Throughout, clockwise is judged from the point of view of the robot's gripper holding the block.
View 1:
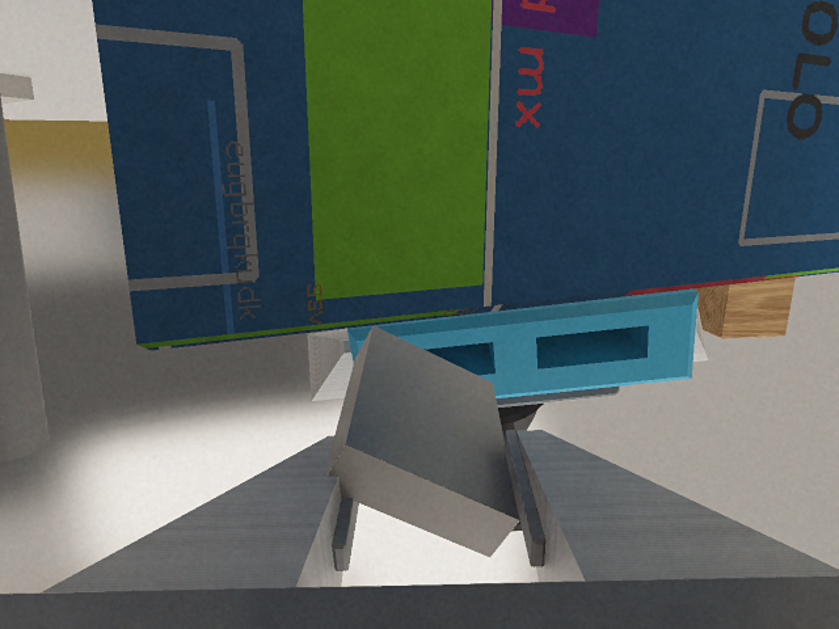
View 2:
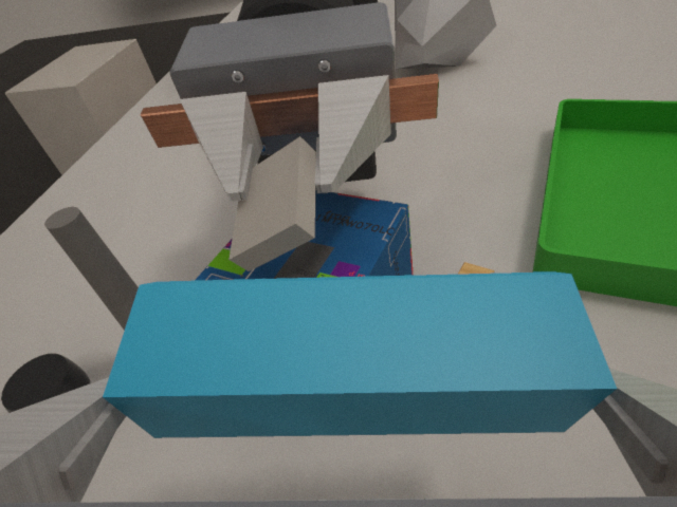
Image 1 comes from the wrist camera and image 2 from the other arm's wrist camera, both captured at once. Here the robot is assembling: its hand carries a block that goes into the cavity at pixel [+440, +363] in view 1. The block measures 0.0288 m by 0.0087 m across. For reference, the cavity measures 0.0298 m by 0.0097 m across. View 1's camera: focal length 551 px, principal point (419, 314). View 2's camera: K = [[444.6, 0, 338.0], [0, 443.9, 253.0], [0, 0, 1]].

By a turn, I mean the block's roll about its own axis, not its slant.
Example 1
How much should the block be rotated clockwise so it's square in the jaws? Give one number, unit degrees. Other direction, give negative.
-30

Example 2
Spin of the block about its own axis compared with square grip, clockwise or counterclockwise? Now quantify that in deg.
clockwise, 30°

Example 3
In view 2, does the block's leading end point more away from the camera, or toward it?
toward
